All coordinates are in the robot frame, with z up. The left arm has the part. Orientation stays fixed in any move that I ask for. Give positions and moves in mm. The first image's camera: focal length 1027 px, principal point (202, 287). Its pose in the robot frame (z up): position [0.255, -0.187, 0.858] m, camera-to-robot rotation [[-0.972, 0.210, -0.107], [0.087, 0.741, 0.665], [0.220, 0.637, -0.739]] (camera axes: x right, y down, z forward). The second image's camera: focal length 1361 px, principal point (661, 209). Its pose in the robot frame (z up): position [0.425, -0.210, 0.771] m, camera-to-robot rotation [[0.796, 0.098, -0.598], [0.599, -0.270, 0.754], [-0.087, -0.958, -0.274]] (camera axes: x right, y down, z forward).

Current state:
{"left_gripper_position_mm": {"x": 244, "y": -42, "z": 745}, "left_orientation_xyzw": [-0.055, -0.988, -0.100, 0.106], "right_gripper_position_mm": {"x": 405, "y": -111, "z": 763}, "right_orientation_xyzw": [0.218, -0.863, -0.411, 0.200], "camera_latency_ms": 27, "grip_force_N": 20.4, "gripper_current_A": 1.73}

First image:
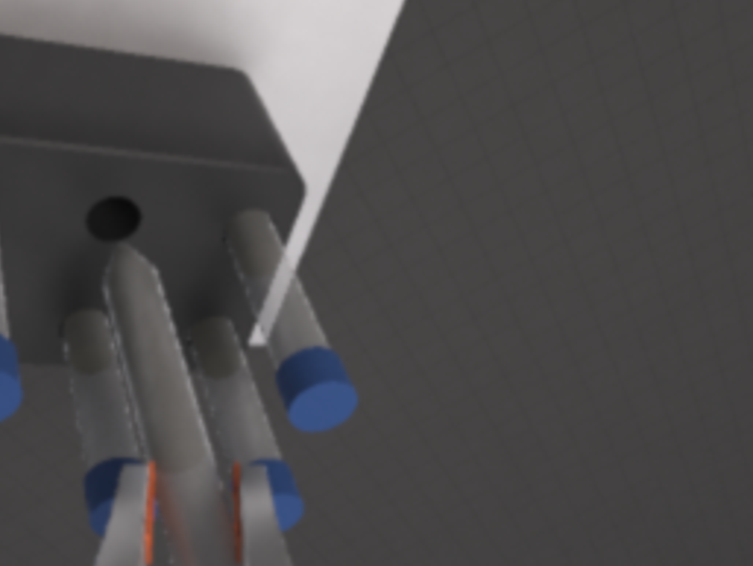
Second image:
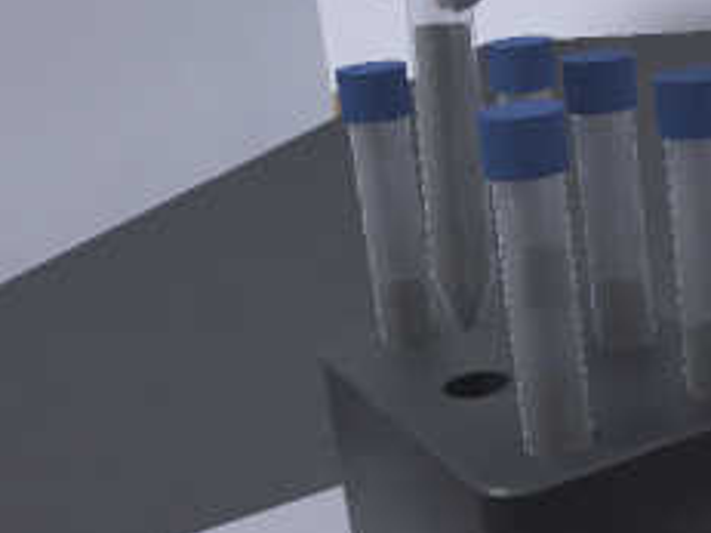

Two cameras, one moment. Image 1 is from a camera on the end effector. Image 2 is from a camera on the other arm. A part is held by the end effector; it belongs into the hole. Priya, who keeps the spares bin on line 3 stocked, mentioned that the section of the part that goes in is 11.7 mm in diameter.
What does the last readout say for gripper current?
1.73 A

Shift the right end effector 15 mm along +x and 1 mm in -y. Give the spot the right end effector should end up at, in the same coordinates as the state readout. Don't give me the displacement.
{"x": 420, "y": -112, "z": 763}
